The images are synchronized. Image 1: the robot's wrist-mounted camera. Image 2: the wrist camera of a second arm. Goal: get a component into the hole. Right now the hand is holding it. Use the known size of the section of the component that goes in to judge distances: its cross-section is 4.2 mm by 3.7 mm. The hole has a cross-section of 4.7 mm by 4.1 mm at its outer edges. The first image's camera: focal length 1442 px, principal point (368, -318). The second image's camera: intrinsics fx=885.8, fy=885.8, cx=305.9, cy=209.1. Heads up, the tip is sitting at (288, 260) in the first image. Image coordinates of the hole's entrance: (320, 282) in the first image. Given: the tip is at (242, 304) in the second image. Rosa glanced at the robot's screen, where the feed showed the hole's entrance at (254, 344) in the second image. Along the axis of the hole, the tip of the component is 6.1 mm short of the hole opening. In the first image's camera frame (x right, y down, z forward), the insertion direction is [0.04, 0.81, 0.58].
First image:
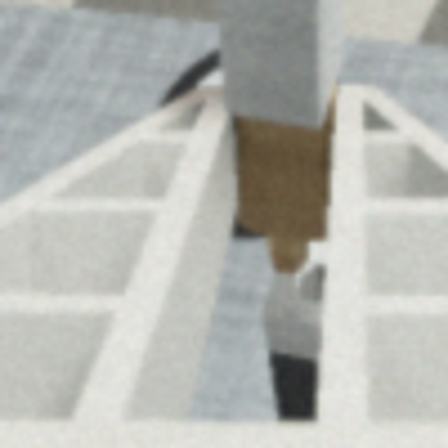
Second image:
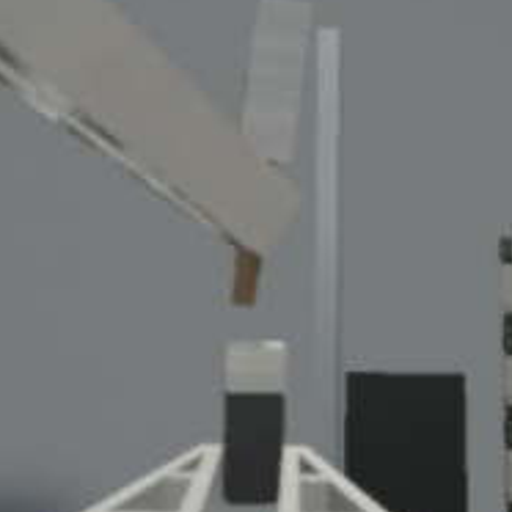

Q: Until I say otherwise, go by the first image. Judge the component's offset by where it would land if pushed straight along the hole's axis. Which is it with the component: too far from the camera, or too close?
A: Too close to the camera, 1.0 mm.
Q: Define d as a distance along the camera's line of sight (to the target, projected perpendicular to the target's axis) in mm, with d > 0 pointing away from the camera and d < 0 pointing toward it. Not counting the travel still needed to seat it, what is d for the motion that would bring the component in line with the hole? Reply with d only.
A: 1.0
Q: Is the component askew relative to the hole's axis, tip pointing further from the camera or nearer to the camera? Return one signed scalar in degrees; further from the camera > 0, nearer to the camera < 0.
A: -5.5
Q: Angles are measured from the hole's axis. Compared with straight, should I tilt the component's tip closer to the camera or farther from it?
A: Farther from the camera.
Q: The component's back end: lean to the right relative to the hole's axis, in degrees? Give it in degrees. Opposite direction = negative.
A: 3.6
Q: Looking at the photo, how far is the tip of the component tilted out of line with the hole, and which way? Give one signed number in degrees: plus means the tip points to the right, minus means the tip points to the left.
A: -3.6°
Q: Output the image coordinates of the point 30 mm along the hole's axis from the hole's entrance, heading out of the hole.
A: (300, 90)
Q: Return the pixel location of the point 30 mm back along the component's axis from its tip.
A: (282, 31)
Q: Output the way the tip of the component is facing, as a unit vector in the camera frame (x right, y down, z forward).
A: [-0.01, 0.87, 0.49]
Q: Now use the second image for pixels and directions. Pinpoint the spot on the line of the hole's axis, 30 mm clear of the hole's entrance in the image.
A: (258, 155)
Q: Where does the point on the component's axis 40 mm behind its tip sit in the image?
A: (275, 59)
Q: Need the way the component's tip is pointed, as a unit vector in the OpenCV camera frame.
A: [-0.13, 0.99, -0.02]
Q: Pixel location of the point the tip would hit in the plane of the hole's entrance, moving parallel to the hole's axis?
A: (241, 342)
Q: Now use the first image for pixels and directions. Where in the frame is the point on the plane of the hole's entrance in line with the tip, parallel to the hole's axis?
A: (293, 295)
